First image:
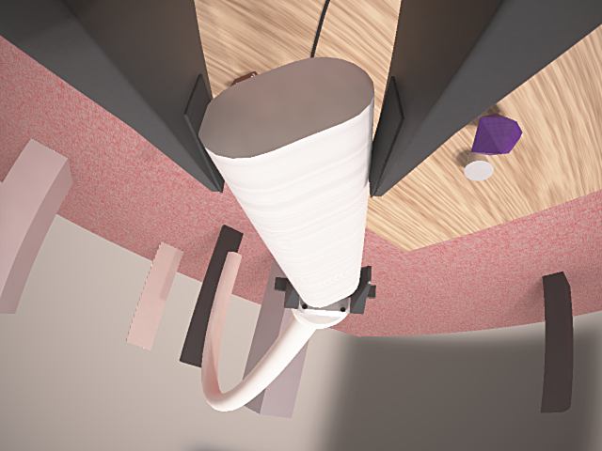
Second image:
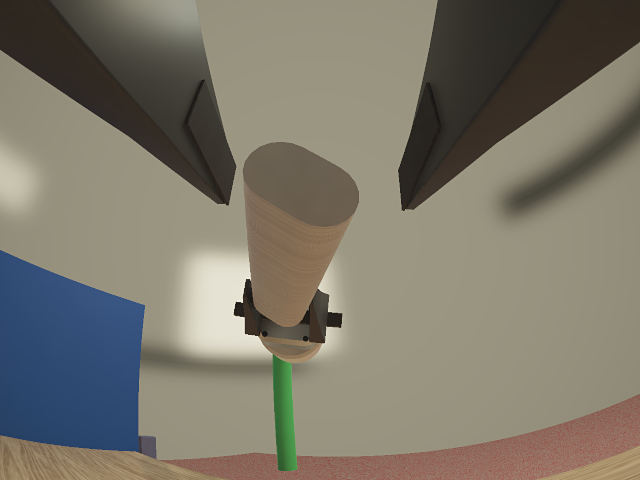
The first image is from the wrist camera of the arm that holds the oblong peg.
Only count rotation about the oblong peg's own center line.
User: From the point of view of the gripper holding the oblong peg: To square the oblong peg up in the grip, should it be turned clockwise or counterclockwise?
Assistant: Clockwise

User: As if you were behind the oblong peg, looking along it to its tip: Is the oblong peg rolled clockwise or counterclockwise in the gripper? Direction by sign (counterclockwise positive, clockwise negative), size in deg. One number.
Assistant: 24.8

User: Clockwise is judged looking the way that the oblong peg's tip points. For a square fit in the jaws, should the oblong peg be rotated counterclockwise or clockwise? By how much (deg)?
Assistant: Clockwise, 24.8°

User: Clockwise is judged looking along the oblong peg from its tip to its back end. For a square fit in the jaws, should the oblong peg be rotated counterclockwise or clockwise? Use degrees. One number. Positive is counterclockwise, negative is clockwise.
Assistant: 24.8
